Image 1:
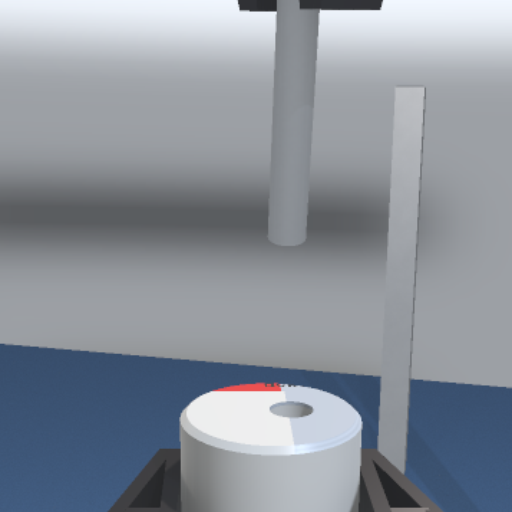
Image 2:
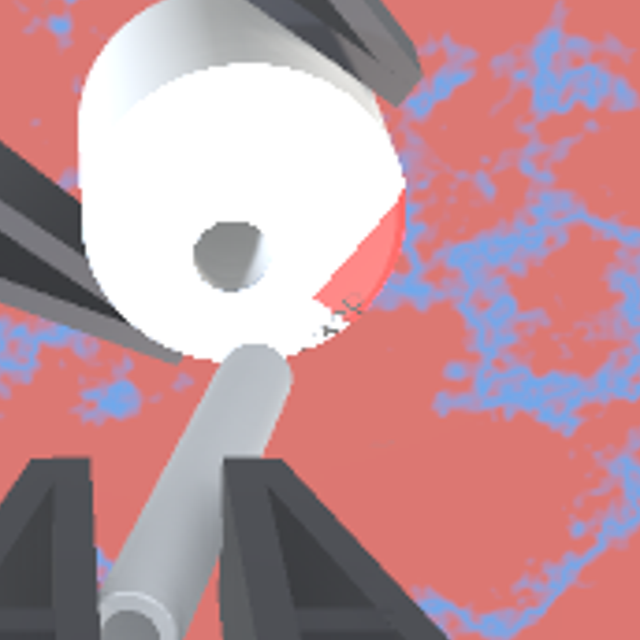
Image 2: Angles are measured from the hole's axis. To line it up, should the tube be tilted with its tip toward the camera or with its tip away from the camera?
Tilt it 11.2° with its tip toward the camera.

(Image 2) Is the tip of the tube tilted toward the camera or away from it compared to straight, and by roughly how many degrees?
Away from the camera, 11.2°

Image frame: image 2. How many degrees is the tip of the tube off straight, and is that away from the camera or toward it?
11.2°, away from the camera

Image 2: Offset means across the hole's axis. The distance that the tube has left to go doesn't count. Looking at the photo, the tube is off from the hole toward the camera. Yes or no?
Yes

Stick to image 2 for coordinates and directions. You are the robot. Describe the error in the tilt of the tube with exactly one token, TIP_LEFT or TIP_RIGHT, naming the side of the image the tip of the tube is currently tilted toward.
TIP_RIGHT

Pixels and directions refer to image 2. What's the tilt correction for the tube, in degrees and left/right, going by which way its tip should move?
10.8° left
